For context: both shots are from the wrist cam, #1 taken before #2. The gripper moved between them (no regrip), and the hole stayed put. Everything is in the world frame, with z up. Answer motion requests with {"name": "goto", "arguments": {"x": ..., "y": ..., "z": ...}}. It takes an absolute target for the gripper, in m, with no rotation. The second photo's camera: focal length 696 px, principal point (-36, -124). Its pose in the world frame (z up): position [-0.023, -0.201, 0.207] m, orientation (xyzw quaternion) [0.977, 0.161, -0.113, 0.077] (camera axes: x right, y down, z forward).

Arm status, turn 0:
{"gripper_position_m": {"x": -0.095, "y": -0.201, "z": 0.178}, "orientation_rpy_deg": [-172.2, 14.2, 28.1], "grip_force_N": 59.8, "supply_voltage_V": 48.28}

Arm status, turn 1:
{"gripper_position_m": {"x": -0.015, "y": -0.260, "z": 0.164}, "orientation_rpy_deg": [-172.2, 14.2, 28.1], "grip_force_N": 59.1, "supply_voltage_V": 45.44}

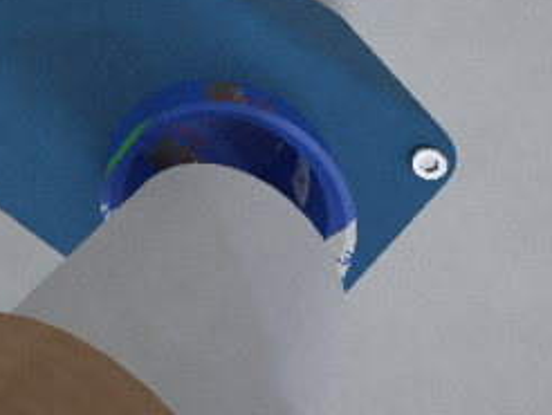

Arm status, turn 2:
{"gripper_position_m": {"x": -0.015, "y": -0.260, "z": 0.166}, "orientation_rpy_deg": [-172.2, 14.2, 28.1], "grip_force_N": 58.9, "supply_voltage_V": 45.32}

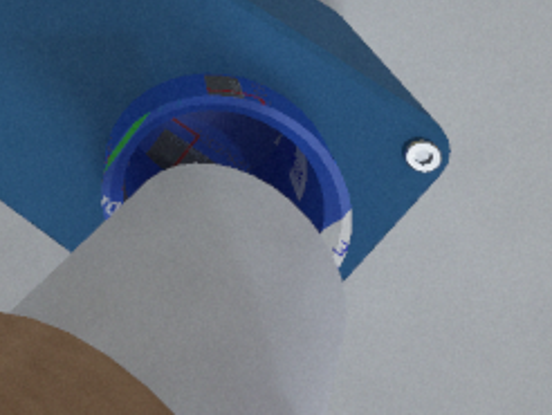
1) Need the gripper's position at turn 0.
{"x": -0.095, "y": -0.201, "z": 0.178}
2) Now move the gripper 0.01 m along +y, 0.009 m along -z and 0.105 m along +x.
{"name": "goto", "arguments": {"x": 0.090, "y": -0.250, "z": 0.157}}
